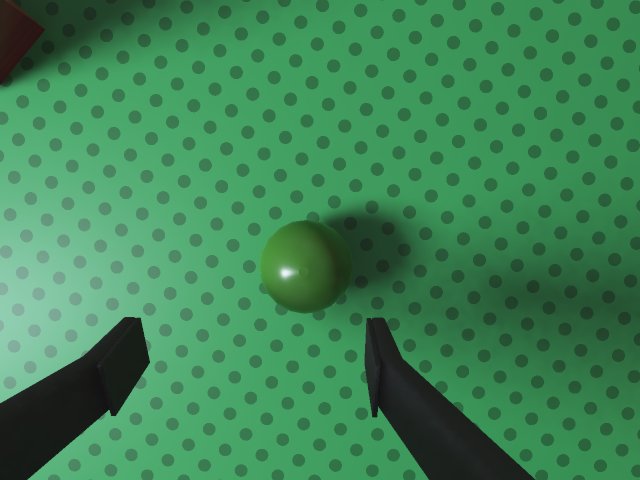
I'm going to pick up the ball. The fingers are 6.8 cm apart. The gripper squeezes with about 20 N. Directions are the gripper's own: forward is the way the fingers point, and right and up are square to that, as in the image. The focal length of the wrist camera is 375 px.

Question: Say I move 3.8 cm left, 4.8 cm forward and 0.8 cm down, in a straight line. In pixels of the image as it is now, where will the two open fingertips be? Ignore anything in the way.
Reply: (111, 288) and (266, 288)

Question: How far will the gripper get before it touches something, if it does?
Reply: About 2.5 cm
